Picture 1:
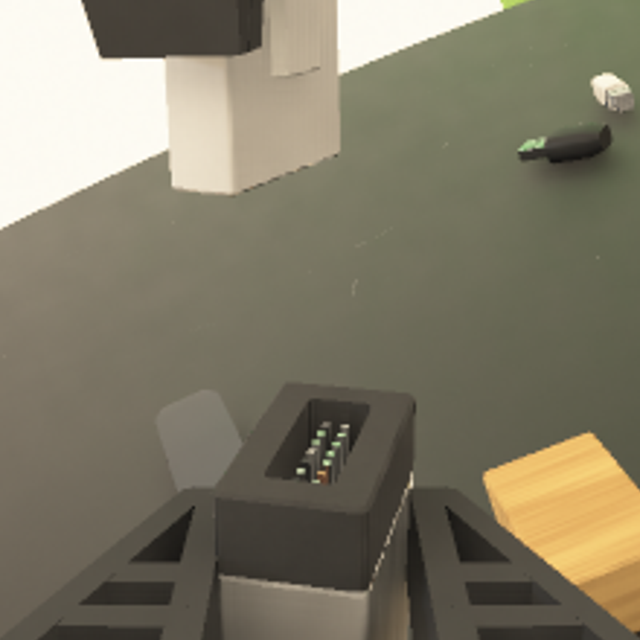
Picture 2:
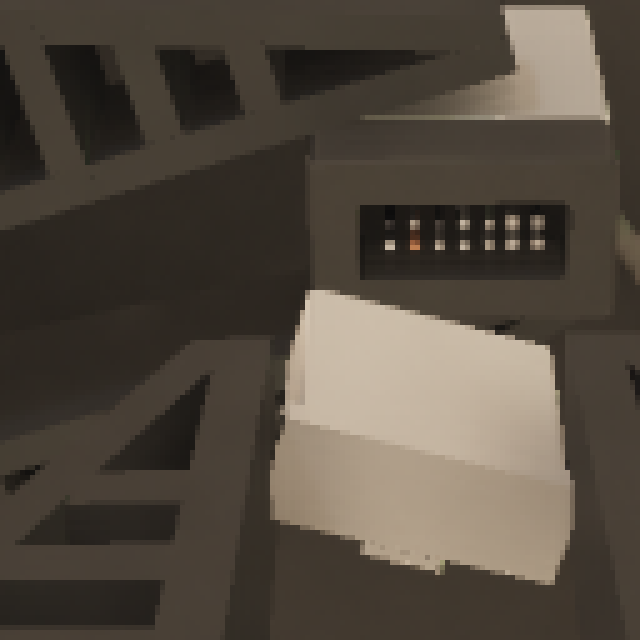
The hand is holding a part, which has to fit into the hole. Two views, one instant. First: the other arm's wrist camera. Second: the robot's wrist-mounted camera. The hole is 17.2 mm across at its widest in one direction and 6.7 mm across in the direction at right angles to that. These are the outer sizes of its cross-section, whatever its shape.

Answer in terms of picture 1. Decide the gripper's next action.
Roll the part 17° anticlockwise, as seen from its tail end. Shift the part 4.9 mm to the right and 2.1 mm further from the camera. Then push it straight in.
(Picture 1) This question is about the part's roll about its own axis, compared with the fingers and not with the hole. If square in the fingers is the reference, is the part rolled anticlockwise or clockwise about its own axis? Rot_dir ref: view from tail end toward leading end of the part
Clockwise
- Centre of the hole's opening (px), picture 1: [321, 438]
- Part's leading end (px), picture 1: [260, 171]
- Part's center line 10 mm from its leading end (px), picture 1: [255, 55]
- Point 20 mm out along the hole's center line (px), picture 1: [318, 237]
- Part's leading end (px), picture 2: [419, 357]
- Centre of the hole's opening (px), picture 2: [463, 242]
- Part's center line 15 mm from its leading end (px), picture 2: [421, 470]
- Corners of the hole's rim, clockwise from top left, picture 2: [355, 205], [571, 203], [570, 278], [357, 280]
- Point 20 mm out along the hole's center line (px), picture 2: [467, 362]
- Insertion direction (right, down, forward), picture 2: [-0.01, -0.50, 0.87]
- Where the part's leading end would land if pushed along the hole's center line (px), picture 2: [421, 195]
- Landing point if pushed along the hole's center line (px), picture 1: [269, 449]
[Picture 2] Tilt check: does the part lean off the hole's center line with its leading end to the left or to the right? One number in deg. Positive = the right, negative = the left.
-1
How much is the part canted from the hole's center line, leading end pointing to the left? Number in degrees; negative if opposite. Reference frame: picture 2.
1
